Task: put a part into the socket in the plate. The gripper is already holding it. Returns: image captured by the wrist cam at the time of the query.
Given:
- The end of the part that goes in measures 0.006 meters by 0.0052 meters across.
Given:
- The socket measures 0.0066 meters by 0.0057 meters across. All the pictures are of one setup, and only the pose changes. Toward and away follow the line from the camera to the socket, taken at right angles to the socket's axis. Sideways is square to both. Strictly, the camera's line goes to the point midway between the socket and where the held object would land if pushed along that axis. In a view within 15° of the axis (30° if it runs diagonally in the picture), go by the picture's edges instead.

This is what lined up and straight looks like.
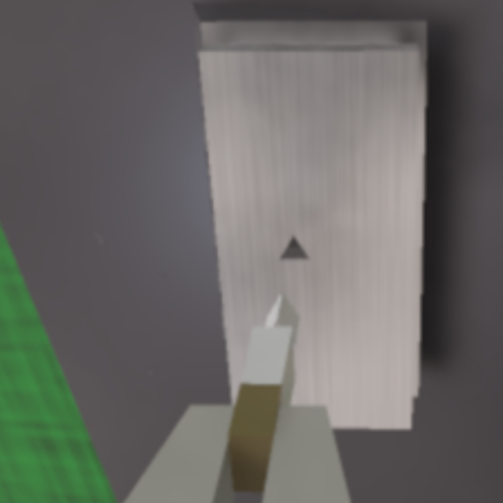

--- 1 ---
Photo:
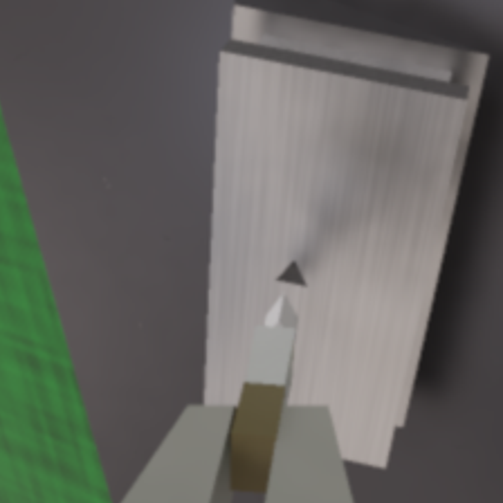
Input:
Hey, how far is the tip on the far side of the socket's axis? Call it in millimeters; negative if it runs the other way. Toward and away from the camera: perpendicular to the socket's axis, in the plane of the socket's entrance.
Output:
2.3
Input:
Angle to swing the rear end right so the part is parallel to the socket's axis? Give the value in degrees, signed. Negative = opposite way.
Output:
-5
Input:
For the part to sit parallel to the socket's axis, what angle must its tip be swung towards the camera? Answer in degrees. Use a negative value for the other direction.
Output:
9
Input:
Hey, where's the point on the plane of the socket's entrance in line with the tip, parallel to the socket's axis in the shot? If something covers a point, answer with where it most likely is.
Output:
[292, 286]

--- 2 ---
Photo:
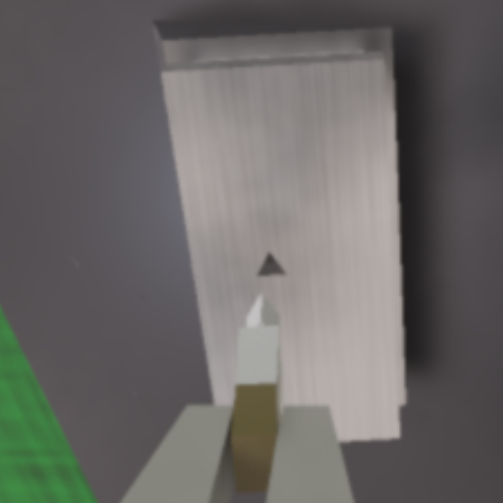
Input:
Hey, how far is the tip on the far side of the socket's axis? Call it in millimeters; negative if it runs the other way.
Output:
-2.1
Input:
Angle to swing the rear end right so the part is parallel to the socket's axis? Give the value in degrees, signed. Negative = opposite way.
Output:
-3
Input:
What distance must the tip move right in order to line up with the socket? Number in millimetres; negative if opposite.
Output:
0.3
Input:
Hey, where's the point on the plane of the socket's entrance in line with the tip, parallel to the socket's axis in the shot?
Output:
[270, 258]

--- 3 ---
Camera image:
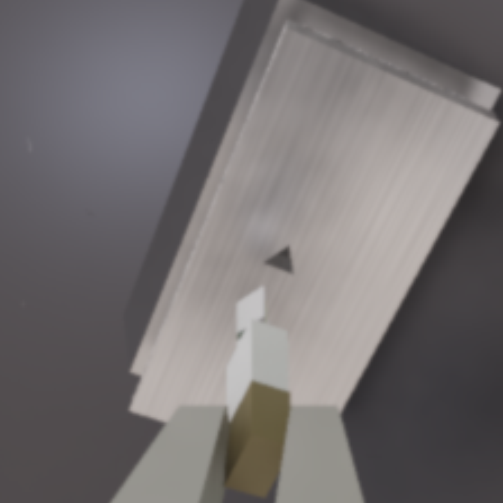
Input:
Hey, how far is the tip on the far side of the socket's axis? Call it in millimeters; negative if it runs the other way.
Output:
3.1
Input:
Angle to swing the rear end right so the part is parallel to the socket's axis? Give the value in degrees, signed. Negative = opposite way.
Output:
-4
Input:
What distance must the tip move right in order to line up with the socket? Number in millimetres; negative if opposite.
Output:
4.0
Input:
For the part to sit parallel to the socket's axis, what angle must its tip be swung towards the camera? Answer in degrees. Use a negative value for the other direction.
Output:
-1
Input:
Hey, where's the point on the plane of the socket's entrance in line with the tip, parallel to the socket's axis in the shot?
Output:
[259, 272]

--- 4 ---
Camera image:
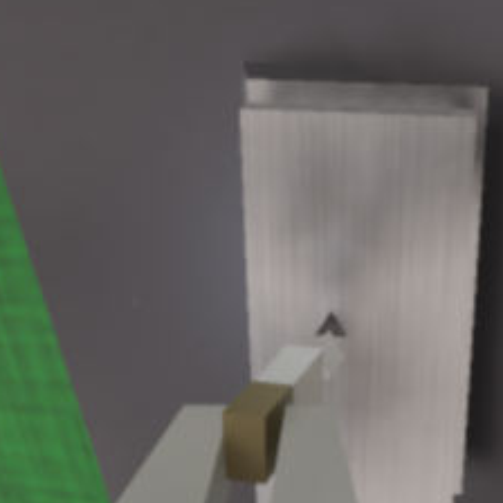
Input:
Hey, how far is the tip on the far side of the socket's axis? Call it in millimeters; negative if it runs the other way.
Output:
1.5
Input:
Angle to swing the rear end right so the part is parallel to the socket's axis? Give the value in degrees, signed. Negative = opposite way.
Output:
10
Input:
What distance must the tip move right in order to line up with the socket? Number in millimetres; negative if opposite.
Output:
-0.7
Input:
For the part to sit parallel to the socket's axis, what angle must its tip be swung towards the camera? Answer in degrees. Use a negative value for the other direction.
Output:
5
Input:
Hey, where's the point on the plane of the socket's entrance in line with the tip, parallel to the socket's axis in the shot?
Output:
[332, 335]

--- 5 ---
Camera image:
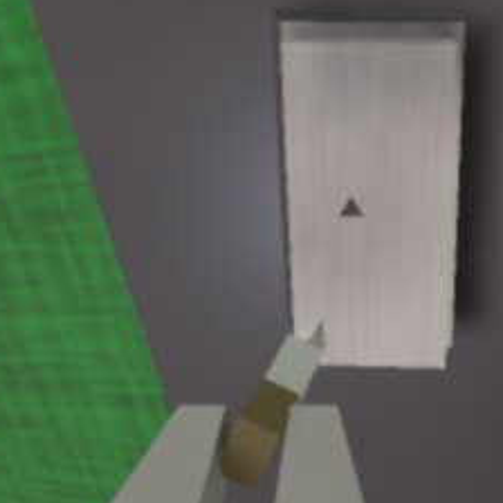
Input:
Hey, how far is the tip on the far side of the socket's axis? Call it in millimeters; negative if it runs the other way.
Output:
-0.1
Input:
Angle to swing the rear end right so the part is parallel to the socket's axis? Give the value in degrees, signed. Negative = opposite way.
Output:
7
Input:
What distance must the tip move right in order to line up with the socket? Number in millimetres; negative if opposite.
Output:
1.7
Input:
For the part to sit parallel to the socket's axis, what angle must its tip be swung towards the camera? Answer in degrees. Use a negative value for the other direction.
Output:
4
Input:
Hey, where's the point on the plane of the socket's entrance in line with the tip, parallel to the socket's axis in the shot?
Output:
[344, 207]

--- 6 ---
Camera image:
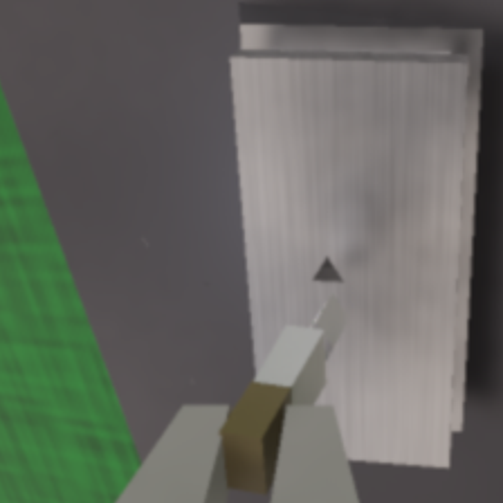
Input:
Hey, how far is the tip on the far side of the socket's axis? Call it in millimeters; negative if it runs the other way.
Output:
0.2
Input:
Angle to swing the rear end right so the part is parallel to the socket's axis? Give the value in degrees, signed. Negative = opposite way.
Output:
7
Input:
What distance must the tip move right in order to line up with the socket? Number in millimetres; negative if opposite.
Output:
-3.3
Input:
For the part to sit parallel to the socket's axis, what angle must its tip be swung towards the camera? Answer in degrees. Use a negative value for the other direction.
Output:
-3
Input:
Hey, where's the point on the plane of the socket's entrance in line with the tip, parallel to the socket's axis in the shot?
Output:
[343, 279]
